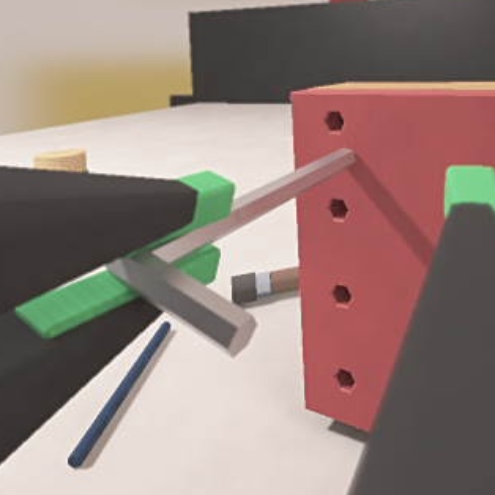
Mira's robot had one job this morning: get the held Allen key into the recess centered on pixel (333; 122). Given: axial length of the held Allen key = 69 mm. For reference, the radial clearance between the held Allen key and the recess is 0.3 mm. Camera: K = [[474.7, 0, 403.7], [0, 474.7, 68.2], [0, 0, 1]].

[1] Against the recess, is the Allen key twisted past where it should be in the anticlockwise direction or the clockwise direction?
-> clockwise
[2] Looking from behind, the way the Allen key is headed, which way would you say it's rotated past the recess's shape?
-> Clockwise.
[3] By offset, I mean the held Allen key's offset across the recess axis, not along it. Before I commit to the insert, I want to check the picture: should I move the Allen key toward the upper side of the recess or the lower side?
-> Move it toward the upper side in the picture.
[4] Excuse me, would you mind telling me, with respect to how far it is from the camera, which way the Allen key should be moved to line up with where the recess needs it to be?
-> Farther from the camera
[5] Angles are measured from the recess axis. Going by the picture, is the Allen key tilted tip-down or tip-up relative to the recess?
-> tip-up
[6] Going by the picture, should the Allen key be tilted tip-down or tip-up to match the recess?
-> tip-down
